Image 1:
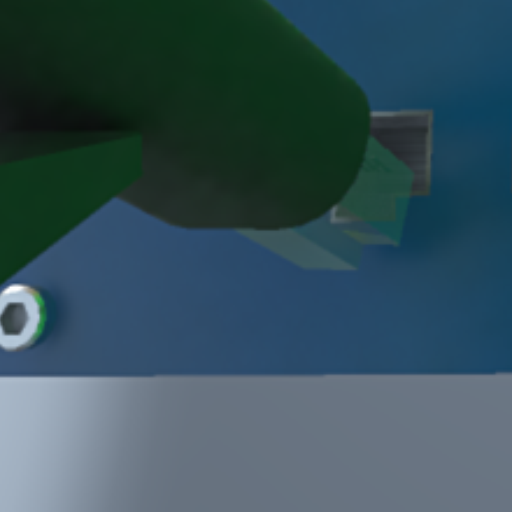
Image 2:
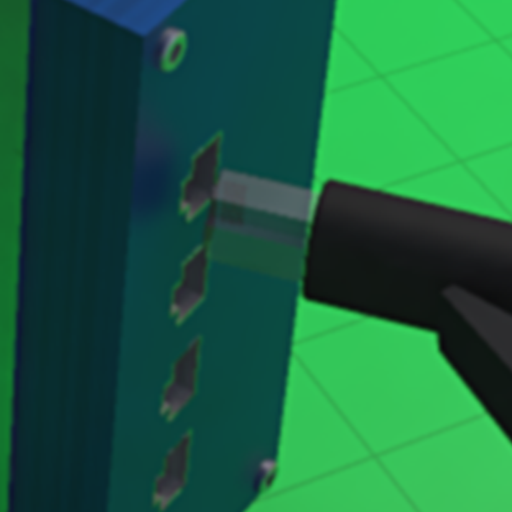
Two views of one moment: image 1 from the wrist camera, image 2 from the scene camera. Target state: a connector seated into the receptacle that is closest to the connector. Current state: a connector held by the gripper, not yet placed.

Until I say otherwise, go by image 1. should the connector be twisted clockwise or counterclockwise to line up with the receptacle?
counterclockwise
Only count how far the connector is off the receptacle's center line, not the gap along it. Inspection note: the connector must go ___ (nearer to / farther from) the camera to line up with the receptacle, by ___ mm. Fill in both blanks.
Farther from, 1.1 mm
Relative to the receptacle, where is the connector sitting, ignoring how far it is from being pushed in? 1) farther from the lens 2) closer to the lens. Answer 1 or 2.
2
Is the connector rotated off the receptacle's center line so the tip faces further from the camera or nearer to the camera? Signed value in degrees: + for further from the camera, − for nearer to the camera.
-1
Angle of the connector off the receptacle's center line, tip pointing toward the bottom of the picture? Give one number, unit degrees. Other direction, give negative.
18
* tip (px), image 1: (347, 208)
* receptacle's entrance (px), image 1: (366, 154)
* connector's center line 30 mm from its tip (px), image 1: (147, 71)
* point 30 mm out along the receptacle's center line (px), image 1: (163, 138)
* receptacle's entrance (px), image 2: (203, 177)
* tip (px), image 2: (212, 213)
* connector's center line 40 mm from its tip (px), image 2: (486, 280)
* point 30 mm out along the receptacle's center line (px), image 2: (381, 266)
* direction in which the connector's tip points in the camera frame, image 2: [-0.95, -0.20, 0.24]
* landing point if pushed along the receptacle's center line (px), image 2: (184, 199)
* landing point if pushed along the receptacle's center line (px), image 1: (372, 208)
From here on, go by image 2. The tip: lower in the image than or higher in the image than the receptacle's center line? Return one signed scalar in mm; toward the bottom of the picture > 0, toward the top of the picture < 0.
4.2
